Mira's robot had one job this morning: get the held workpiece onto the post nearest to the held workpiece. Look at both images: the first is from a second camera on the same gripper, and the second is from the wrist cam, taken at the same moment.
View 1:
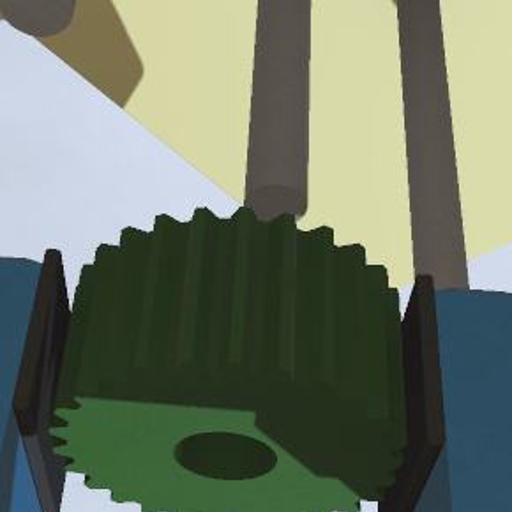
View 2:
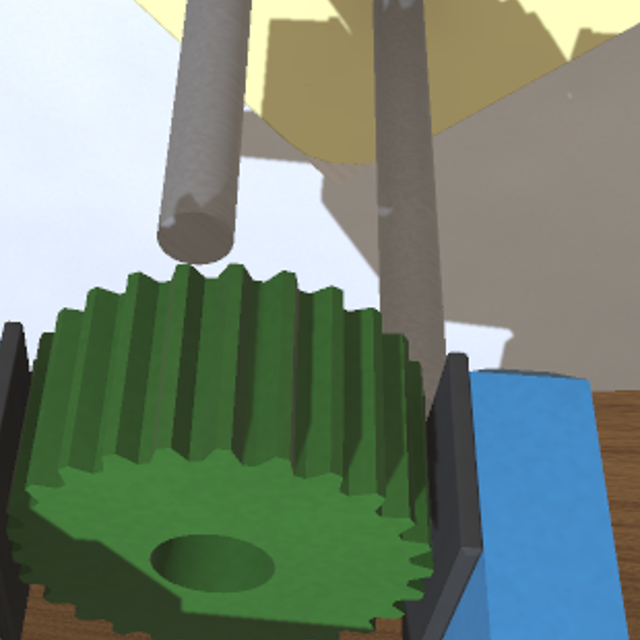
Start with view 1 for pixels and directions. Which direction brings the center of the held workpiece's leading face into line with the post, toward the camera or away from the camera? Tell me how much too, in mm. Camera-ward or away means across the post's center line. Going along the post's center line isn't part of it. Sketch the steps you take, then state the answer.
View 1: leading end at (234, 312), post at (275, 205)
View 2: leading end at (224, 392), post at (195, 239)
Let g be the gap along the axis, d the offset away from view 1's camera, and s the offset to the right in view 1
s ≈ -3.2 mm
In view 1 it looks 9.5 mm out along the axis: 0.75 g + 0.66 d + 0.01 s = 9.5
In view 2 it looks 10.8 mm out along the axis: 0.74 g - 0.68 d + 0.05 s = 10.8
Solving: g = 13.7 mm, d = -1.2 mm
Answer: away, 1.2 mm

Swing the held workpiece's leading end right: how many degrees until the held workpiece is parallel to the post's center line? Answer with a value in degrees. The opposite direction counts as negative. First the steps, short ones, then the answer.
Leading end at (234, 312)
10 mm back along its center line: (228, 412)
If it were straight, that would be at (228, 412)
The difference has a component of 0.0 px right
At about 12.29 px/mm, that's 0.0 / 12.29 = 0.0 mm
Its tail end leans asin(0.0 / 10) = 0° that way
Answer: 0
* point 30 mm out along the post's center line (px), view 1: (263, 492)
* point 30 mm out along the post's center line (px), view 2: (160, 582)
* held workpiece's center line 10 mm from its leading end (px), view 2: (216, 511)
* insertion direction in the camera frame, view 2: [0.11, -0.80, 0.59]
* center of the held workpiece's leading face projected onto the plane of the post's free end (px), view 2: (235, 251)
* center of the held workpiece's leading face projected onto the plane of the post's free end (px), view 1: (243, 195)
